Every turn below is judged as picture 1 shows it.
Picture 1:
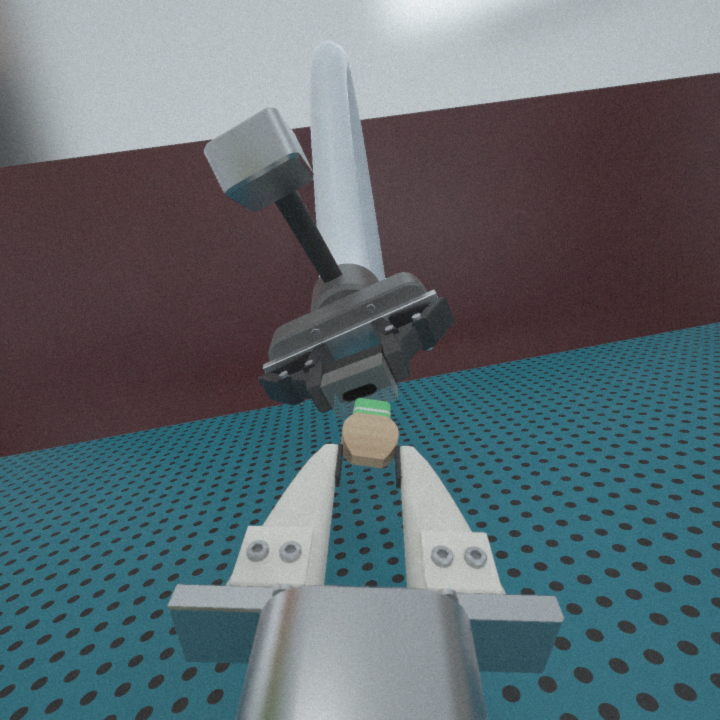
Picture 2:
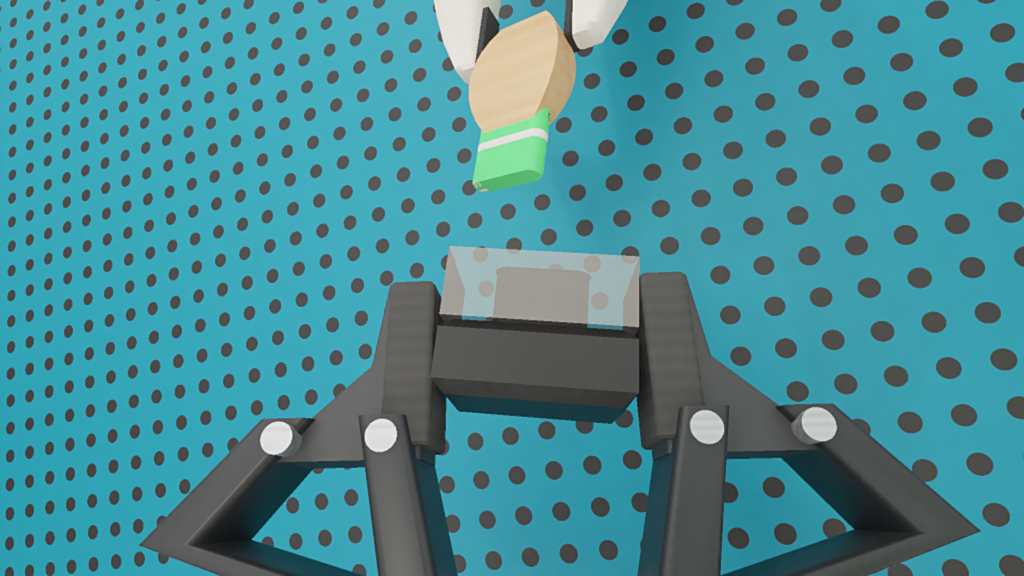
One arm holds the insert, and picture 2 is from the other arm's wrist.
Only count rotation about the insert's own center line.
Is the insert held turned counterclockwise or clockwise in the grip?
clockwise
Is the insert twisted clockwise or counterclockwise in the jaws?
clockwise
